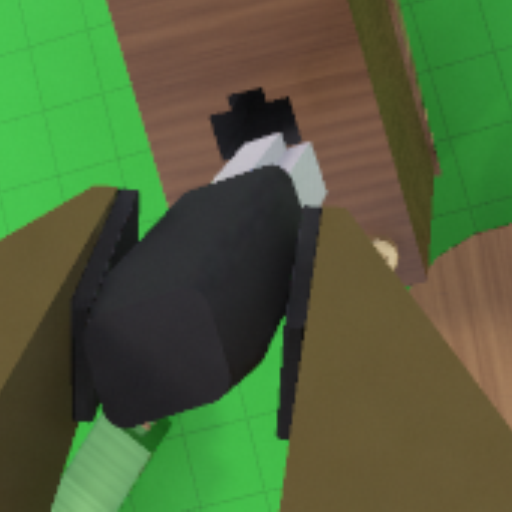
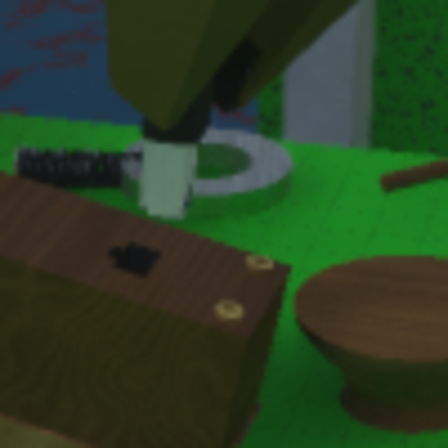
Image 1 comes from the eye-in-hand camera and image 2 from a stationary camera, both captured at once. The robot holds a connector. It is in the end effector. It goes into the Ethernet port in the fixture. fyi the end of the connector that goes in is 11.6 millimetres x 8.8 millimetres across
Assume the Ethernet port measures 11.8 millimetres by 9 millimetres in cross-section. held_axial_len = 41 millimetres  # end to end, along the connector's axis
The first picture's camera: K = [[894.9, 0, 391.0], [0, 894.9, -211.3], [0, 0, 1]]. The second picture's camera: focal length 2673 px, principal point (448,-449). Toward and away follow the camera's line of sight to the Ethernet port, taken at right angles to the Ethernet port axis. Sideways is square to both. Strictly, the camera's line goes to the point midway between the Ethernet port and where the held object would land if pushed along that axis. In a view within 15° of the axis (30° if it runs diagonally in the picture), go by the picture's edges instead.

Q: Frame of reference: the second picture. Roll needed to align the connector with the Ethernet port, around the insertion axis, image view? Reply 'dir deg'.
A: cw 5
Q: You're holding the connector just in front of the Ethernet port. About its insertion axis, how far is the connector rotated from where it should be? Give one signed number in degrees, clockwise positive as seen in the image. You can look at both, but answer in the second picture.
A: -5°
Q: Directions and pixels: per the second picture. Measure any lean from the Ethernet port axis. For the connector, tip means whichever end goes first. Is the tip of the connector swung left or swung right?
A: It's swung right.
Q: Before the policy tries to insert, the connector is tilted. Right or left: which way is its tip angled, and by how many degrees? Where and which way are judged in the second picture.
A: Right, 9 degrees
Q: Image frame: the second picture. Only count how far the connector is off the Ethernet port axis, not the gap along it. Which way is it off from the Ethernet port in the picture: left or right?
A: Right
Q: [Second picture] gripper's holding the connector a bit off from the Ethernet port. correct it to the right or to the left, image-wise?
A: to the left
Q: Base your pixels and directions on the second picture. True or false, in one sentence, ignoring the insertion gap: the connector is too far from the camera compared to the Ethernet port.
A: True, it is too far from the camera.
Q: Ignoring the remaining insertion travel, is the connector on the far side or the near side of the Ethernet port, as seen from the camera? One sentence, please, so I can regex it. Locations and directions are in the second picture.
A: It is on the far side.
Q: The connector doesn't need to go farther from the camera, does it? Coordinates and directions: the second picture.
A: No, it doesn't.
